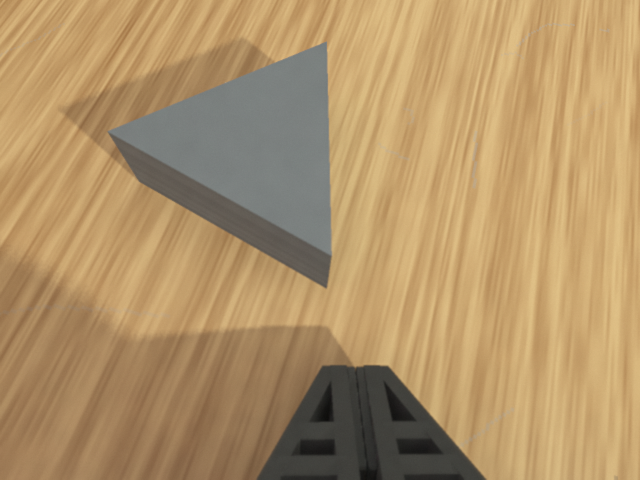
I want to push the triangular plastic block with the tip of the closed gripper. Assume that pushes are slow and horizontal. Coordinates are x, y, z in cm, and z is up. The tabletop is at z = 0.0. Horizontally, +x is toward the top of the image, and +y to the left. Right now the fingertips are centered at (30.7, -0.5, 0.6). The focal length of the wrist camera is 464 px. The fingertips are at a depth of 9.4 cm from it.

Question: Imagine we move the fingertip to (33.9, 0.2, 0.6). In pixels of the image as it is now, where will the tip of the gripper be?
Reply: (320, 240)

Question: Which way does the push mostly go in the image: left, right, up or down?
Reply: up

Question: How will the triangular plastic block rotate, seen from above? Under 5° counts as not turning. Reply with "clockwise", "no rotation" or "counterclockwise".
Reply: counterclockwise
